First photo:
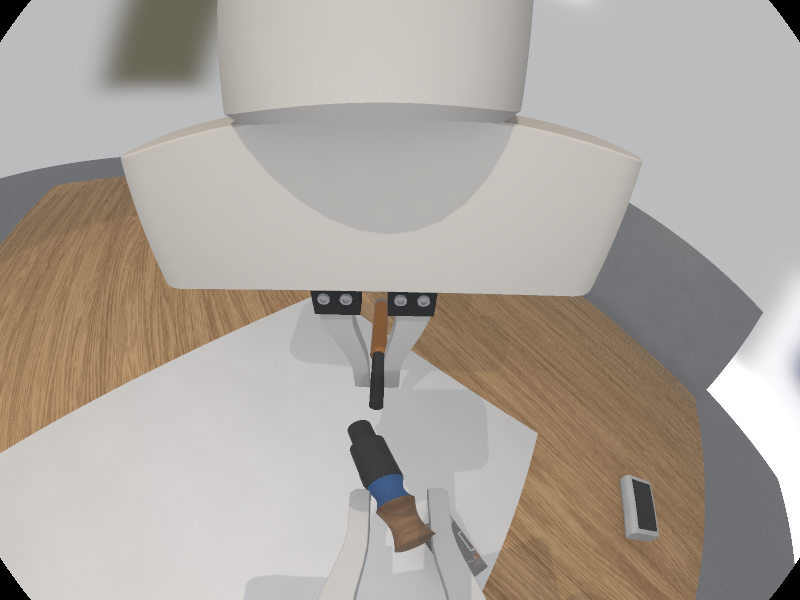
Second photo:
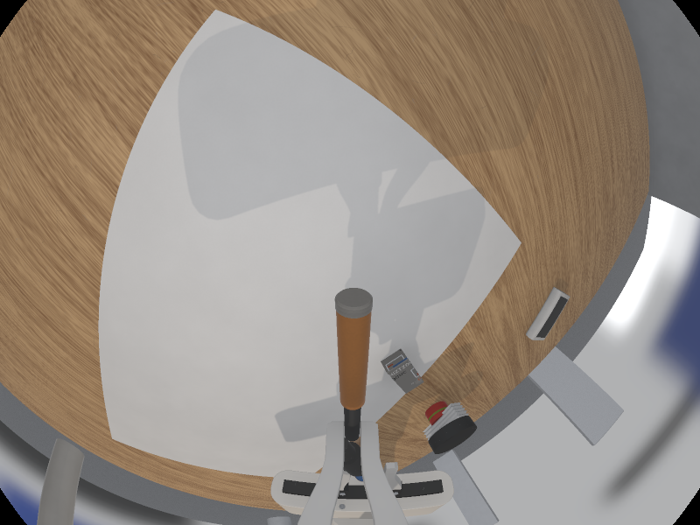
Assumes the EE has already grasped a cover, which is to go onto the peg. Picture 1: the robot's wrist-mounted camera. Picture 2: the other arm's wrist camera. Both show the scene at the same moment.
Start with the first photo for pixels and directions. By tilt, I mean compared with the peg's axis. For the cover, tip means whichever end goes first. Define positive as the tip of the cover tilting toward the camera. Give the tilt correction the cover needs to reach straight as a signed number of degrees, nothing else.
8
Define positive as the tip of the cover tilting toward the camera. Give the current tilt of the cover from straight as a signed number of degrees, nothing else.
-8
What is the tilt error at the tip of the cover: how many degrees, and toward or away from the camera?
8° away from the camera
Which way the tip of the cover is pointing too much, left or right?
It points too much to the left.
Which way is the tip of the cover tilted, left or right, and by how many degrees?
Left, 22 degrees
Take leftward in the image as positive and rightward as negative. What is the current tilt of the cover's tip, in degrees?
22°
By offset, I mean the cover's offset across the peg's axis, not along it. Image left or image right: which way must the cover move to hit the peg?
Image right
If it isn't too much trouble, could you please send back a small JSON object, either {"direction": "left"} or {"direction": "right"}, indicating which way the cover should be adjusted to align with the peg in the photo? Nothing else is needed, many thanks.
{"direction": "right"}
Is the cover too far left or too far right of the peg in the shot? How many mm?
Left, 7.3 mm
